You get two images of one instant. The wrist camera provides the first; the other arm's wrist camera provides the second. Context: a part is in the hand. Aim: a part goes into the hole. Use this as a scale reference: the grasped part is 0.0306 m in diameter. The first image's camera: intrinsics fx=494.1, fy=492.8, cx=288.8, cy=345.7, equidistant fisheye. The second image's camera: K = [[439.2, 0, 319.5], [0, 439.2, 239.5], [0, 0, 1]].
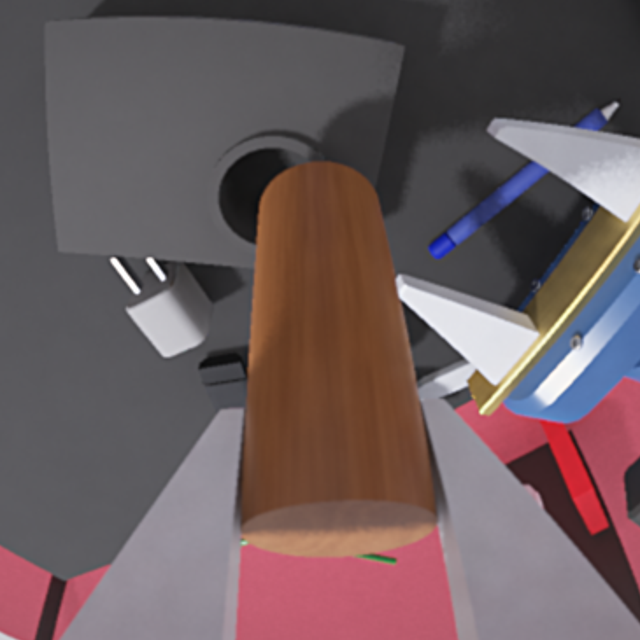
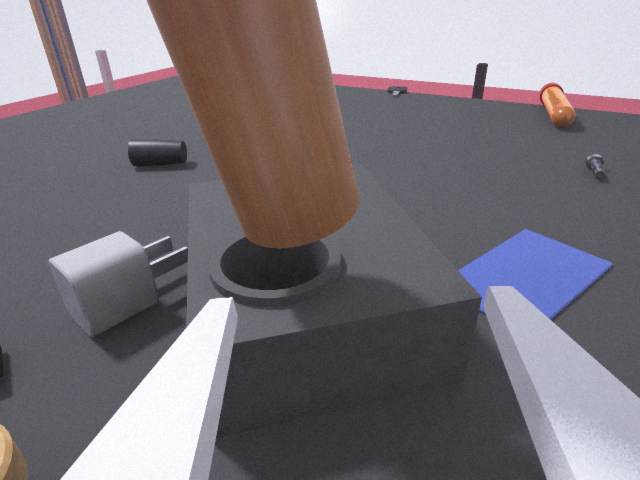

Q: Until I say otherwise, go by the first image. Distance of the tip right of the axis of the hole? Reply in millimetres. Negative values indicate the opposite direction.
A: 12.8

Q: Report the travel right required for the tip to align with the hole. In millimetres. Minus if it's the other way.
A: -12.8

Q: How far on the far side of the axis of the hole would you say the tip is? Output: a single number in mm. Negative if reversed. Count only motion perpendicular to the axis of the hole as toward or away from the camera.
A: -4.3

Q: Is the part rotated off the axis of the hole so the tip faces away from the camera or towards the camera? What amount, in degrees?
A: 13 degrees towards
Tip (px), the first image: [319, 212]
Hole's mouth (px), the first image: [272, 199]
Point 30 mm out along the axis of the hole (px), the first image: [268, 244]
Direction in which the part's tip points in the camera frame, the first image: [0.00, -0.78, 0.62]
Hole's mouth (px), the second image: [275, 256]
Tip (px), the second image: [300, 210]
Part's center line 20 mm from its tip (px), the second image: [277, 138]
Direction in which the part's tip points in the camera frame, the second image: [0.23, 0.79, 0.57]
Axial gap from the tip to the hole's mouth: 20.7 mm
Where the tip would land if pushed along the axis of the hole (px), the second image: [303, 276]
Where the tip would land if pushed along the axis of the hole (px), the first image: [316, 185]

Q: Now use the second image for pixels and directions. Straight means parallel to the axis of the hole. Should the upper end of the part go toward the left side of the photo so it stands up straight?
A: No

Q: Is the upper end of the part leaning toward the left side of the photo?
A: Yes
